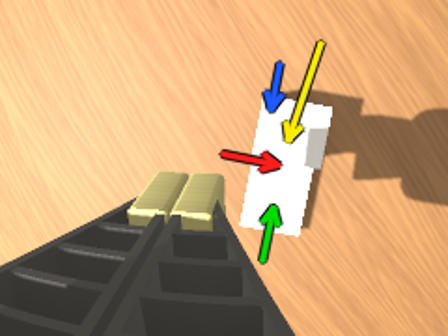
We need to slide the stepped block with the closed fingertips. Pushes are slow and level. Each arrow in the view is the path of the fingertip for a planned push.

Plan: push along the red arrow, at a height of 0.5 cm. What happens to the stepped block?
It slides, and turns counterclockwise by about 25° (seen from above).
